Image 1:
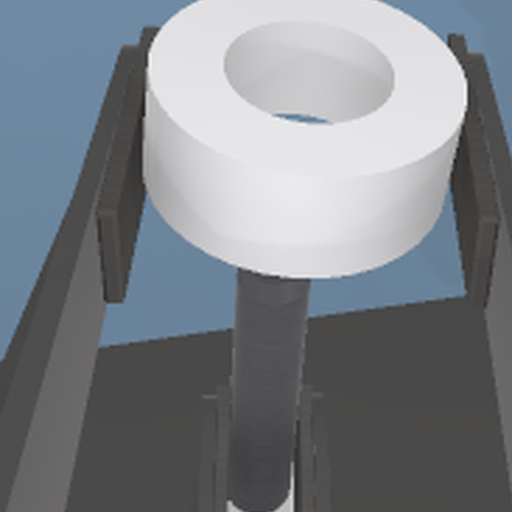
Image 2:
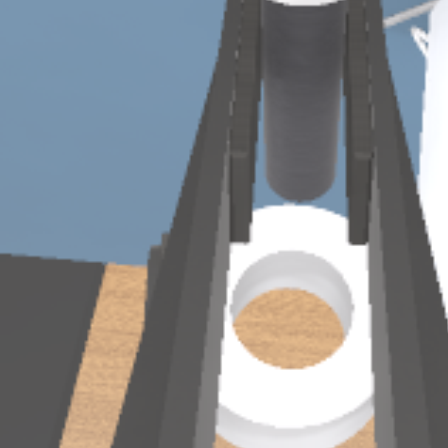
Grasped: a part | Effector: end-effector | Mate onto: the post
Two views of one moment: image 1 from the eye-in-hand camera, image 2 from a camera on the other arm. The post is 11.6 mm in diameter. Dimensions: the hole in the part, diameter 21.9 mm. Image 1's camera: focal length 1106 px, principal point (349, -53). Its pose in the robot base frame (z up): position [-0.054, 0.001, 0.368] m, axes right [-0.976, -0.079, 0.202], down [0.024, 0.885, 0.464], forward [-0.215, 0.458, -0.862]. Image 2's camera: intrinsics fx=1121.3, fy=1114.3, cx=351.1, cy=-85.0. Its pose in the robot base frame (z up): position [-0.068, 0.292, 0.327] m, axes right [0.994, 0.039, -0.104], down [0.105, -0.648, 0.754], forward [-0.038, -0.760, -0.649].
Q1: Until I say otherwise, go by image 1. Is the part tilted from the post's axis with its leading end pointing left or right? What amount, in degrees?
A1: 3° left
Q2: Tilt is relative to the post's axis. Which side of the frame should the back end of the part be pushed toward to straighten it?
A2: Left
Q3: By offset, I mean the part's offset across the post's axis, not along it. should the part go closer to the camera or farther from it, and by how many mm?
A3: farther from the camera, 9.6 mm
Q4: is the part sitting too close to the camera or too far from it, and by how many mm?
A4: too close to the camera, 9.6 mm
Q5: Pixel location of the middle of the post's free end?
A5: (274, 266)
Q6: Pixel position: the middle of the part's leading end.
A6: (295, 165)
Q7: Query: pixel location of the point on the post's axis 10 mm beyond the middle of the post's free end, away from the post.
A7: (278, 218)
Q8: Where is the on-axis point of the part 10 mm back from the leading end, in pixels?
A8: (304, 106)
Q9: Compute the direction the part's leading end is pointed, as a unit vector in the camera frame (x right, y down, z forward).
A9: [-0.14, 0.86, 0.49]
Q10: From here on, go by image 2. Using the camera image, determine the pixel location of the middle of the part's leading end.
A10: (292, 307)
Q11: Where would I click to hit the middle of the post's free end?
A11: (300, 176)
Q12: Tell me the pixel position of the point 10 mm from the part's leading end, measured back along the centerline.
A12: (289, 330)
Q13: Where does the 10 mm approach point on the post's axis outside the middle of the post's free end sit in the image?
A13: (299, 205)
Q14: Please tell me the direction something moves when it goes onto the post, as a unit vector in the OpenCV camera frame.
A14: [0.04, -0.68, -0.73]
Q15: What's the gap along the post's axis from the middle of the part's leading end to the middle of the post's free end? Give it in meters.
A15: 0.0289 m
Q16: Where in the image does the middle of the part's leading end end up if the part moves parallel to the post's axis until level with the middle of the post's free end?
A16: (293, 230)
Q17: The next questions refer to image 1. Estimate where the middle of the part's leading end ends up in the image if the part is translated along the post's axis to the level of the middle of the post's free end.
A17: (283, 315)
